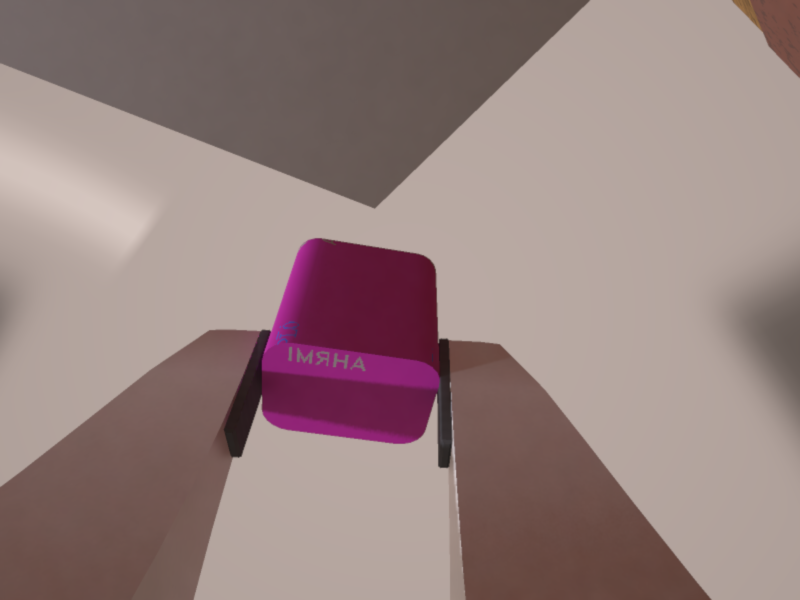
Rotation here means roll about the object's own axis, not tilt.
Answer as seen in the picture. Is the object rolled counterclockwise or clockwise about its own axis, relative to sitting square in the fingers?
Clockwise
